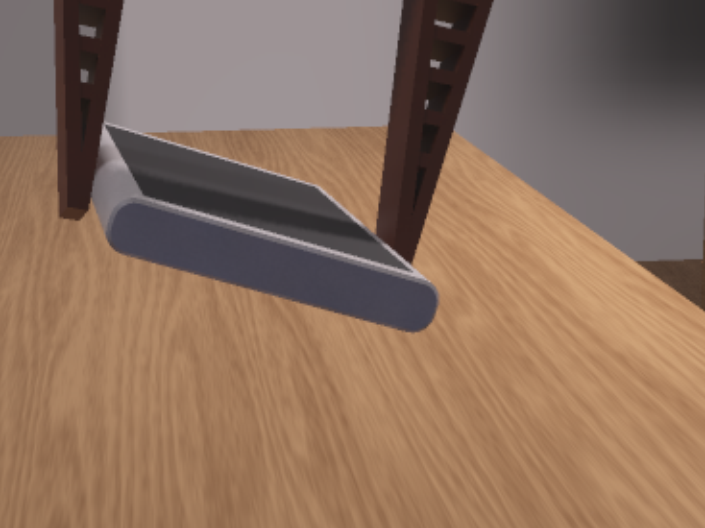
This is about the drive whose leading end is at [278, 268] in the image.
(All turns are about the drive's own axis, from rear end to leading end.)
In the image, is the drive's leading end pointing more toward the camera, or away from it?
Toward

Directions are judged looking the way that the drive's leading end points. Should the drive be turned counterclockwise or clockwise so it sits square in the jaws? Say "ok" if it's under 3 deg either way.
Clockwise
